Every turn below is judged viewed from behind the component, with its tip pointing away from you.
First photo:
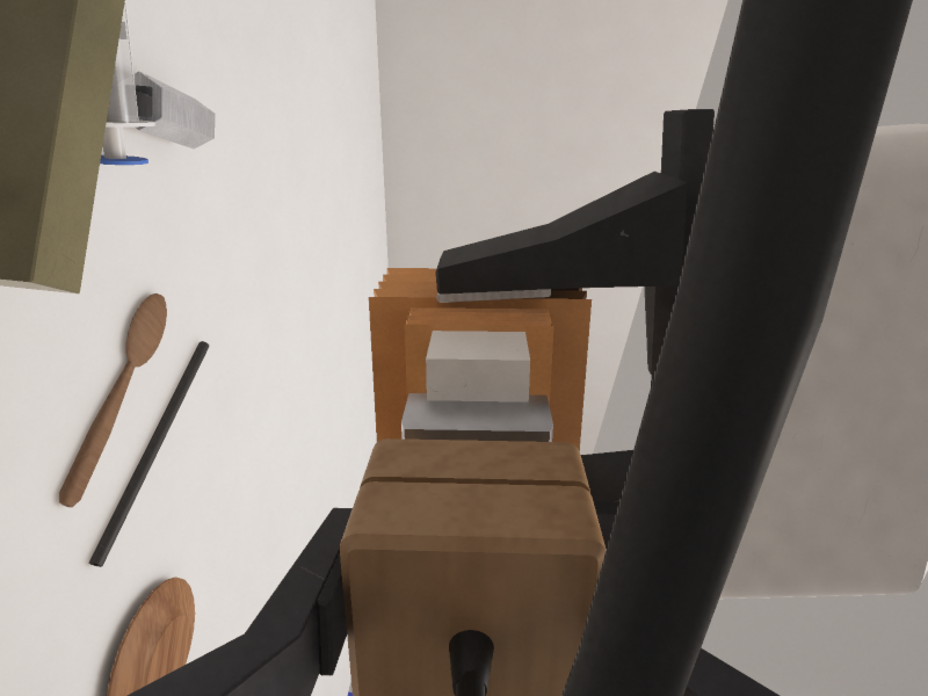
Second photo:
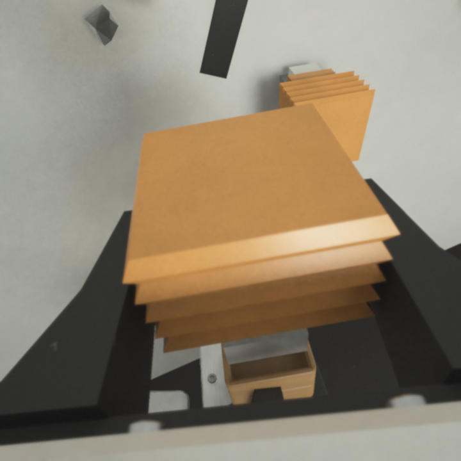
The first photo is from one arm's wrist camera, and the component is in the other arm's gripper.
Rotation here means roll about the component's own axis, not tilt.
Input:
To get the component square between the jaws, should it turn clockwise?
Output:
yes

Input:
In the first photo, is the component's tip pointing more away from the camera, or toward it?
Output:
toward
